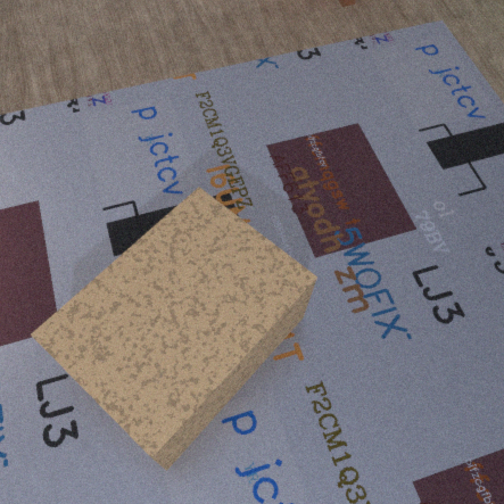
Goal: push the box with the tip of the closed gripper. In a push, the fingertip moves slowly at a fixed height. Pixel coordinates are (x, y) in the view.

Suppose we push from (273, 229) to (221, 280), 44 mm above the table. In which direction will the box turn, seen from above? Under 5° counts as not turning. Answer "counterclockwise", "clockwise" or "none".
none
